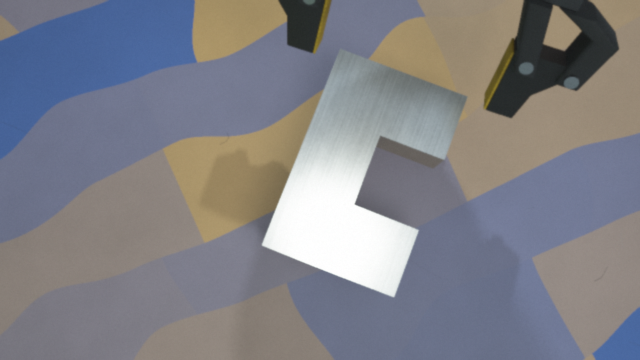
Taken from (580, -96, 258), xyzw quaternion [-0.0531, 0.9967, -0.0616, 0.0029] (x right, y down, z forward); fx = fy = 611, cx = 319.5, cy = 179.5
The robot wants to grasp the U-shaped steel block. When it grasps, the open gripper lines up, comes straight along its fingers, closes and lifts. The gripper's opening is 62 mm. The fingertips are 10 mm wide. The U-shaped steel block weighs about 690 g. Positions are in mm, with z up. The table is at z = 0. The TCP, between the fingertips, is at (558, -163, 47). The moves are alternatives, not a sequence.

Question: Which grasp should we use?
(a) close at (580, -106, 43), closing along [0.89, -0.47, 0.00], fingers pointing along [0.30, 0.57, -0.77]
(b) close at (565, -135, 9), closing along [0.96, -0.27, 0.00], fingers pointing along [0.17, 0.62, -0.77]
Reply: (b)

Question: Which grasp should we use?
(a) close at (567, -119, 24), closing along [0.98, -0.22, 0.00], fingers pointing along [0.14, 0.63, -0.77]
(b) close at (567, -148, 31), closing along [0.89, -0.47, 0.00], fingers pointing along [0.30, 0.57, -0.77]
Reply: (a)

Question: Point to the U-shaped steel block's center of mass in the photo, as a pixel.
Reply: (357, 171)

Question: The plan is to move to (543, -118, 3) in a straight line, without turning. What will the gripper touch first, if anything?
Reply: The U-shaped steel block
